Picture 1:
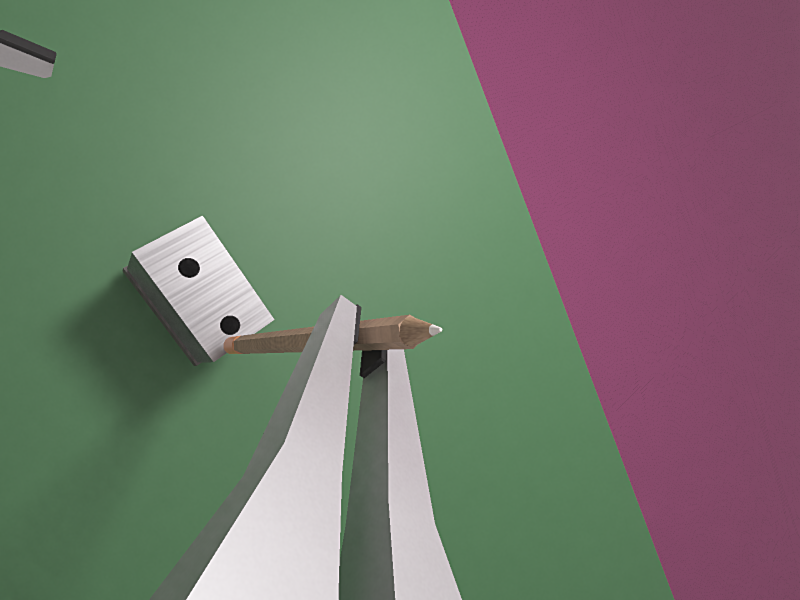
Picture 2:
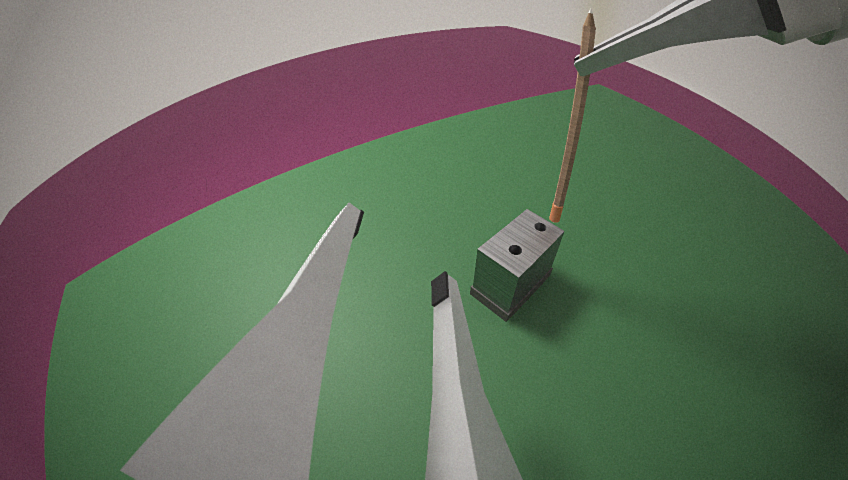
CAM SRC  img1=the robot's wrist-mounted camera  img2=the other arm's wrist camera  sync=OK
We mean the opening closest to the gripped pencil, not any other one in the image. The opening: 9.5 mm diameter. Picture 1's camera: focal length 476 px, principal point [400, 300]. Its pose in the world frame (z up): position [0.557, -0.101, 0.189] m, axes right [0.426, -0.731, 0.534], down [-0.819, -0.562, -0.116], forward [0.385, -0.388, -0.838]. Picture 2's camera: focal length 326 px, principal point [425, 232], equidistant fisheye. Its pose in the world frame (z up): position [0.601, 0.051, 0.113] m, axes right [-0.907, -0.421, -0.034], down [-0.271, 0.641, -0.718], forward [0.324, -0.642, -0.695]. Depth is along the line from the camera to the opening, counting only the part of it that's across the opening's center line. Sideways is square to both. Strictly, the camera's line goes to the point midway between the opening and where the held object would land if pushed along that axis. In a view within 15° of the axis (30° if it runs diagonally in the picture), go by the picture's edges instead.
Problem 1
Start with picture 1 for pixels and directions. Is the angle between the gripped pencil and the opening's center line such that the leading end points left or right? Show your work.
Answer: Leading end at [231, 345]
50 mm back along its center line: [271, 342]
If it were straight, that would be at [262, 340]
The difference has a component of 9.1 px right
At about 2.6 px/mm, that's 9.1 / 2.6 = 3.5 mm
Its back end leans asin(3.5 / 50) = 4° that way, so its leading end points left
=> left

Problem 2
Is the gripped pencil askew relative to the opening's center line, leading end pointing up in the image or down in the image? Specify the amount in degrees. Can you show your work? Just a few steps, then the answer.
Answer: Leading end at [231, 345]
50 mm back along its center line: [271, 342]
If it were straight, that would be at [262, 340]
The difference has a component of 1.4 px down in the image
At about 2.63 px/mm, that's 1.4 / 2.63 = 0.5 mm
Its back end leans asin(0.5 / 50) = 1° that way, so its leading end points up in the image
=> up, 1°

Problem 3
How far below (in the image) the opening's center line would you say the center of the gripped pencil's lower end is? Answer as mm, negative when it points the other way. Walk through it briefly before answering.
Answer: Leading end at [231, 345], opening at [230, 325]
Gap along the axis ≈ 6.1 mm
Pushed straight in, it lands at [228, 345]
Its miss has a component of 20.8 px down in the image
Scale that way ≈ 2.09 px/mm
Offset = 20.8 / 2.09 = 10.0 mm
=> 10.0
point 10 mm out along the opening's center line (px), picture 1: [235, 323]
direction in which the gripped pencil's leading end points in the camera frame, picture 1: [-0.59, 0.10, 0.80]
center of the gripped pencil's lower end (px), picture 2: [554, 220]
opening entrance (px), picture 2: [540, 227]
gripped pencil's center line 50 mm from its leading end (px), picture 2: [568, 160]
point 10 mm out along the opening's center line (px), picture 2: [543, 216]
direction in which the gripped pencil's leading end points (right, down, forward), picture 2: [0.03, 0.77, 0.64]
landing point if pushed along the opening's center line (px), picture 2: [552, 226]

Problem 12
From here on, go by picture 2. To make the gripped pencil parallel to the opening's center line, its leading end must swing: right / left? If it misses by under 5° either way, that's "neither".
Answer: neither

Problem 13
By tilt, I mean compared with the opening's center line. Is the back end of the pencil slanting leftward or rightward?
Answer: It slants leftward.
